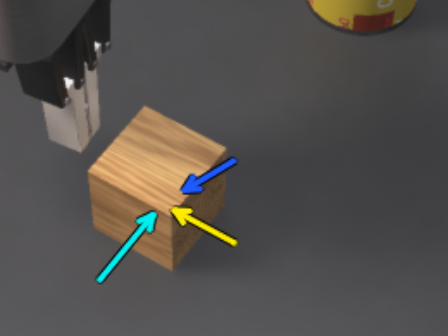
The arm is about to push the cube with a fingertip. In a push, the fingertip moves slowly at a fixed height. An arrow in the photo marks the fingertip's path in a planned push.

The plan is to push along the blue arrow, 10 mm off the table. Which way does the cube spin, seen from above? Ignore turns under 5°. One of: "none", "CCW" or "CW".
none
